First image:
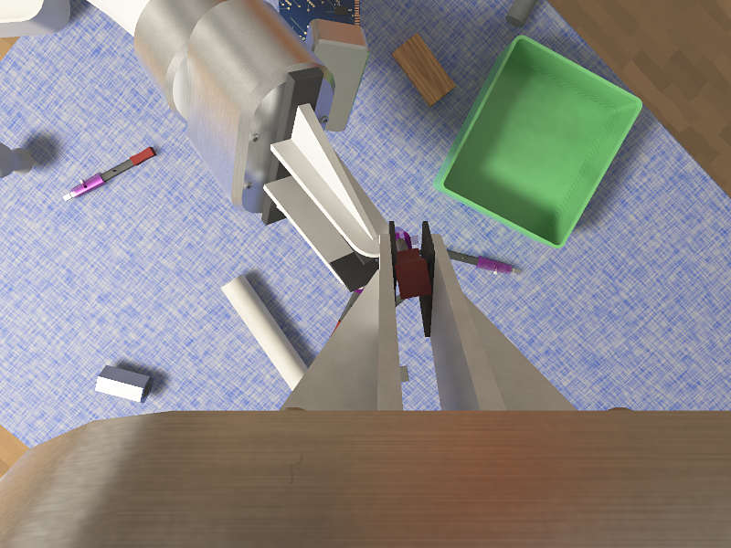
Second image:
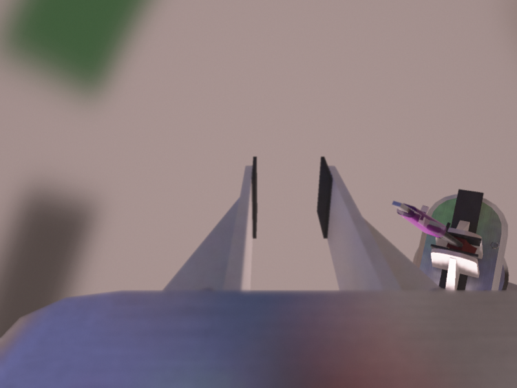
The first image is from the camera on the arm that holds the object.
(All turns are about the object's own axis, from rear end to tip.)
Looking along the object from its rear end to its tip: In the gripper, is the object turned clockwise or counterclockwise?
counterclockwise
